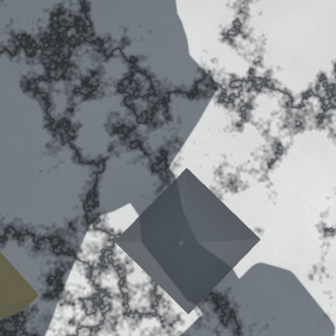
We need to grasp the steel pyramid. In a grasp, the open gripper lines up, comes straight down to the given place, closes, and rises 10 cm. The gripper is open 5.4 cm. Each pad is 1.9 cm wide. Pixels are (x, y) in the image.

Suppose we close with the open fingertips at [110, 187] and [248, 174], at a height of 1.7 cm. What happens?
It slips out of the fingers as they lift.
